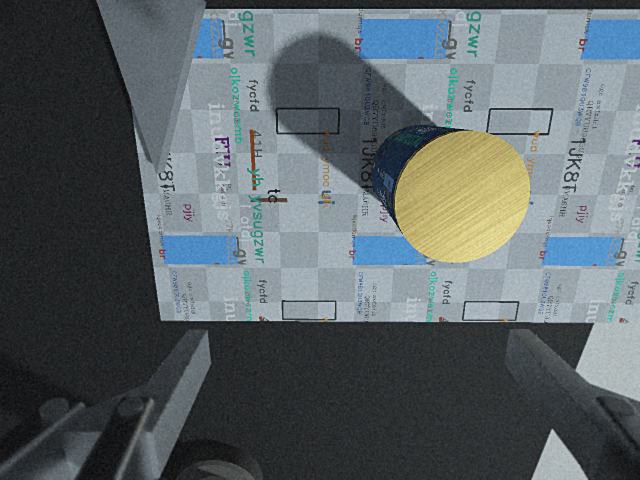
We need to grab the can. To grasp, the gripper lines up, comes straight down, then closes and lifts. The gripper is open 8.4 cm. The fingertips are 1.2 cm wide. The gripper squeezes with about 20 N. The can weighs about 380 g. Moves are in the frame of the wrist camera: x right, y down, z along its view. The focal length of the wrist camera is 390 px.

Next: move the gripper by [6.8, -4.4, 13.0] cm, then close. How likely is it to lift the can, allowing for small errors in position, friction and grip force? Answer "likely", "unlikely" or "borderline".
likely

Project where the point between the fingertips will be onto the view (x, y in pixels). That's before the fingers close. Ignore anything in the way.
[447, 217]

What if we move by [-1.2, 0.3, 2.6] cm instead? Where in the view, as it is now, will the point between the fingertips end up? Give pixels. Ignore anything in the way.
[316, 335]

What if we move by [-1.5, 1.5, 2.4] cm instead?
[308, 372]

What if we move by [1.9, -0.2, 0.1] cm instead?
[425, 338]

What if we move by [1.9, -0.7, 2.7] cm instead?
[404, 305]
